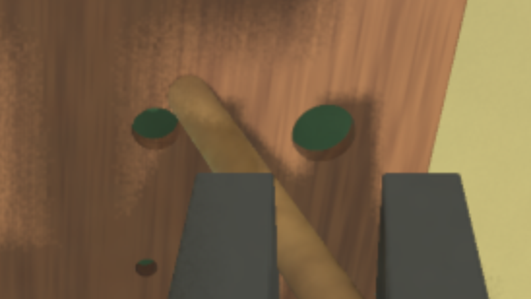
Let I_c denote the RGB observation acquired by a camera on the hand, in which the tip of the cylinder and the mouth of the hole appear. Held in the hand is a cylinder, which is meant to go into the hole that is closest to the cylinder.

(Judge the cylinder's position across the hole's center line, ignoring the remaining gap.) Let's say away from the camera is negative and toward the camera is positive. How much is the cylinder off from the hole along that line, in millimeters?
+3.3 mm
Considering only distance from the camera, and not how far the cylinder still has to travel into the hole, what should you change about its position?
Move it farther from the camera
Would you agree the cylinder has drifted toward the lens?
Yes
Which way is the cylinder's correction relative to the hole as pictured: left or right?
Left
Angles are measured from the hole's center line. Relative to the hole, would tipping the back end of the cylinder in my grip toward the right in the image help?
No
